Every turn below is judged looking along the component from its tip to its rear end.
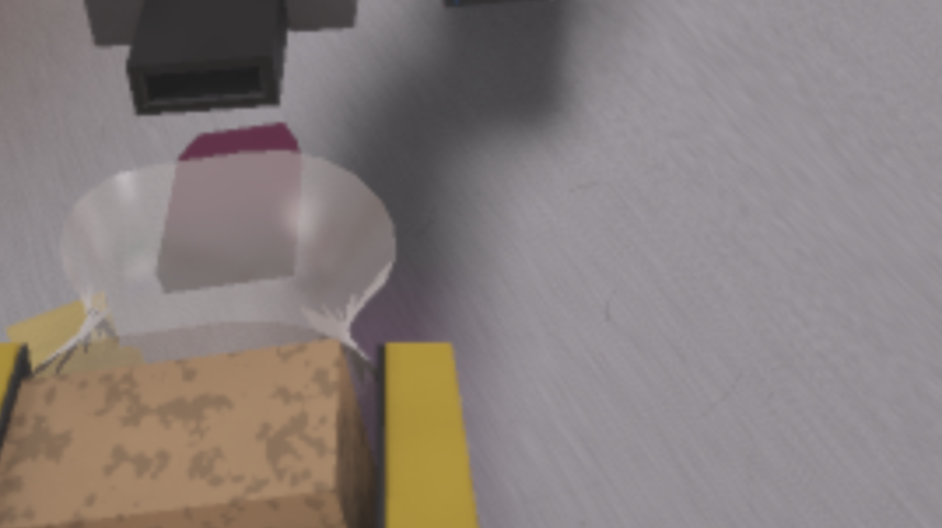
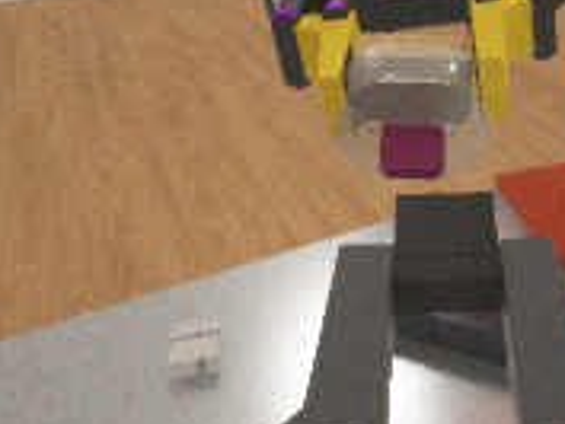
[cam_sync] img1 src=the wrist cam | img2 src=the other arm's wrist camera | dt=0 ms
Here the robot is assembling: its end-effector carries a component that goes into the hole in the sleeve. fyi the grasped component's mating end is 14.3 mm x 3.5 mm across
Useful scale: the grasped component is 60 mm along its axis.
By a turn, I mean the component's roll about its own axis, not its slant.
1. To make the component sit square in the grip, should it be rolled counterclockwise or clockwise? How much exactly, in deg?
Counterclockwise, 10°
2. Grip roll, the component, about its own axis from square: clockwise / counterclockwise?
Clockwise
